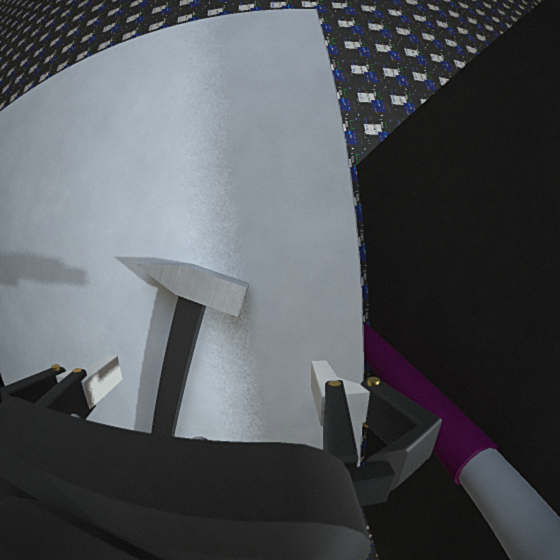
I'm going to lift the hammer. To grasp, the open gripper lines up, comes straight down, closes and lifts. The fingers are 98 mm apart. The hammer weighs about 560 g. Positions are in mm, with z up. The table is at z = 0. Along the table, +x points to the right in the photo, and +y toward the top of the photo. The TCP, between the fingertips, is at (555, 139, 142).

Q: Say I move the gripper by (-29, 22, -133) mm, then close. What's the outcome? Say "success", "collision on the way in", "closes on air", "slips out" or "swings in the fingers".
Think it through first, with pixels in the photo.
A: Open fingertips: (161, 287) and (261, 285)
Their height above the table: 10 mm
Way in: clear.
The fingers overlap it by 18 mm from their tips.
Width at the pads: 78 mm
Once gripped, the pads press on it about 15° from head-on.
Weight: about 560 g
Center of mass: (194, 302), 18 mm horizontally from the middle of where it's gripped
The pads can hold that.
Answer: success
